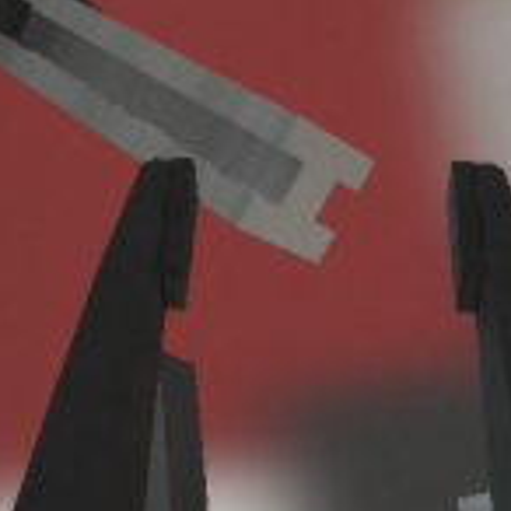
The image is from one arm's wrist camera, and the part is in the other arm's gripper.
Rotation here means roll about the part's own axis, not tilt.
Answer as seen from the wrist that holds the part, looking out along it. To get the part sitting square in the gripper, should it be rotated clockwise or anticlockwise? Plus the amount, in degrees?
clockwise, 8°
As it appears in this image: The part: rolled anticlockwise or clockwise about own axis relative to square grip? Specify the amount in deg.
clockwise, 8°
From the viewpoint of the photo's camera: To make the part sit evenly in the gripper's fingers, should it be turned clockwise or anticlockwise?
anticlockwise
